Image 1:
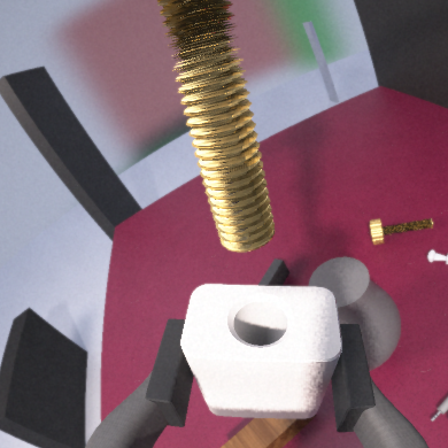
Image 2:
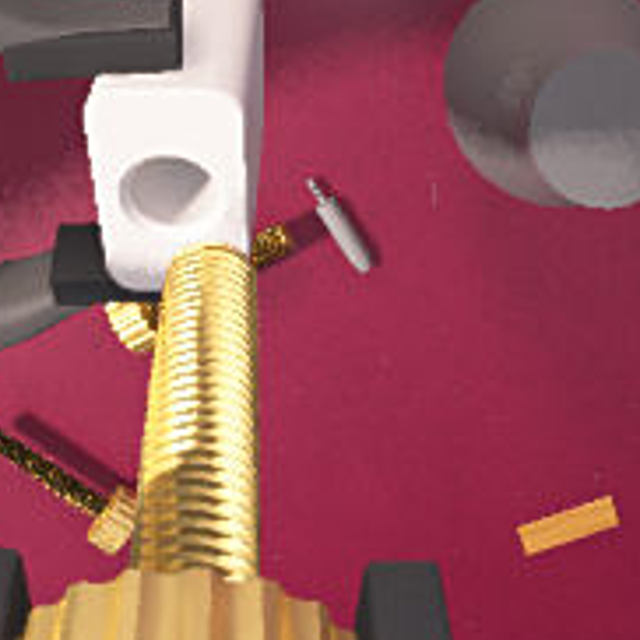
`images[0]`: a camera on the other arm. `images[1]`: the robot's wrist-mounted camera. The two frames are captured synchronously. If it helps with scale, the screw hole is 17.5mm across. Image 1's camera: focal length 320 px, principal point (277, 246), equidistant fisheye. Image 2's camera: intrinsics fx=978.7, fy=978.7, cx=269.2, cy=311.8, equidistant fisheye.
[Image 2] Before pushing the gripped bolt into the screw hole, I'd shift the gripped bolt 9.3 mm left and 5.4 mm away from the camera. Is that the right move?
Not yet. Tilt the gripped bolt's tail end 10° away from the camera, pivoting on its tip. Then make that move, and slide it straight in.
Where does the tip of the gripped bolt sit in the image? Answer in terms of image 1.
(248, 235)
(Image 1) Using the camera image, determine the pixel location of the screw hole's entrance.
(260, 319)
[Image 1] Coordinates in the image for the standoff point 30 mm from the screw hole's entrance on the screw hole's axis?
(259, 248)
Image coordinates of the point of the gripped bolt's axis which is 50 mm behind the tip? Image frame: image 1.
(205, 52)
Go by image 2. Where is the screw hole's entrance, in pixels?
(171, 198)
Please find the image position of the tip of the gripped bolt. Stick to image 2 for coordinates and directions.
(211, 277)
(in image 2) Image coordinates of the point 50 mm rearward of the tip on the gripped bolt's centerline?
(198, 490)
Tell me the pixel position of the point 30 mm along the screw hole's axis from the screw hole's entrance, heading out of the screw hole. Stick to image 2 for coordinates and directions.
(150, 309)
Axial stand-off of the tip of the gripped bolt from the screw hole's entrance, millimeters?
25.6 mm
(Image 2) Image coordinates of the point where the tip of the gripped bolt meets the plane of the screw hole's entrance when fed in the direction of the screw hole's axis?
(223, 184)
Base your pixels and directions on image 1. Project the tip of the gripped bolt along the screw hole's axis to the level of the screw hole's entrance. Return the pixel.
(251, 294)
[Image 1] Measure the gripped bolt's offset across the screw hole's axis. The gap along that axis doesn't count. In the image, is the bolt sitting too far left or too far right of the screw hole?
Left
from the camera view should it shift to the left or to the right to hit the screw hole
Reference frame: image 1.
to the right
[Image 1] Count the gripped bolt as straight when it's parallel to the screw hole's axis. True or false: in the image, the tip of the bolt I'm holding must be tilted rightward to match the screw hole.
False
